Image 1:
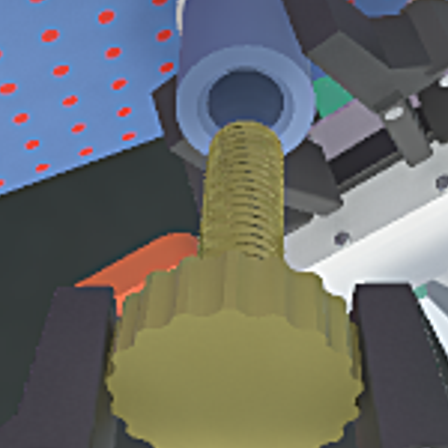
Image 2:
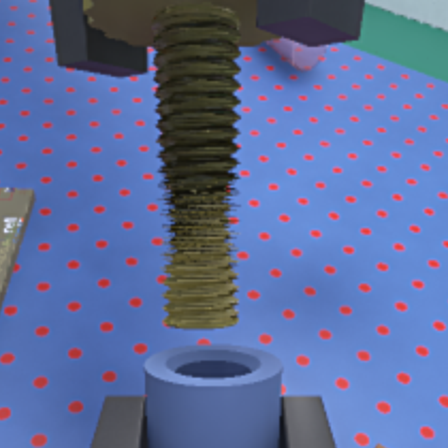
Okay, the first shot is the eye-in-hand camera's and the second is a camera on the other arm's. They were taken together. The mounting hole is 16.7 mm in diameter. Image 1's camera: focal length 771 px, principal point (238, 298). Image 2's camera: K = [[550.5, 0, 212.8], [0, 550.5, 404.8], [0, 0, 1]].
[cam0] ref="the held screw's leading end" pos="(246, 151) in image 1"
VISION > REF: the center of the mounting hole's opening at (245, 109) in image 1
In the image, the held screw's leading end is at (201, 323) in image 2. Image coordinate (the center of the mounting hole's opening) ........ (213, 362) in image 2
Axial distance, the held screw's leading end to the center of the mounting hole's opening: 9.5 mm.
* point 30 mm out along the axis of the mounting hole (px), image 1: (248, 201)
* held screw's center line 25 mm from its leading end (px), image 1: (242, 228)
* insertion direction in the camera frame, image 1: [-0.01, -0.74, 0.68]
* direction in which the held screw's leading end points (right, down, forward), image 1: [0.04, -0.71, 0.71]
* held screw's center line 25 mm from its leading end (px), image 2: (199, 192)
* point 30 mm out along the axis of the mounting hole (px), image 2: (213, 216)
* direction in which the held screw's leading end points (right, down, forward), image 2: [0.01, 0.95, 0.31]
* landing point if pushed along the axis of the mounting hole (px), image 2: (201, 367)
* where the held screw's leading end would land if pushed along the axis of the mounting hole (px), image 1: (245, 125)
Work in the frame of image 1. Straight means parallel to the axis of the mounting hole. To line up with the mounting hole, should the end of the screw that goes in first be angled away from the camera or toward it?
toward
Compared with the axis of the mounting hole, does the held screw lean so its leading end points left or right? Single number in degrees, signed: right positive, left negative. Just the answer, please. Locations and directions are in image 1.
2.7
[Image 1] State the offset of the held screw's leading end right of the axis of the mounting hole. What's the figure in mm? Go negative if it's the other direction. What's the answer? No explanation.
-0.2
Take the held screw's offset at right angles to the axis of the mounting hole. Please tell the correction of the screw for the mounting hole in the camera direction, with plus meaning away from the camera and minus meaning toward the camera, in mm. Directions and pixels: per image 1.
-3.9 mm
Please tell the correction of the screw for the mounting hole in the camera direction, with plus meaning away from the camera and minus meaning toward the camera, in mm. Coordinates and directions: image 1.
-3.9 mm
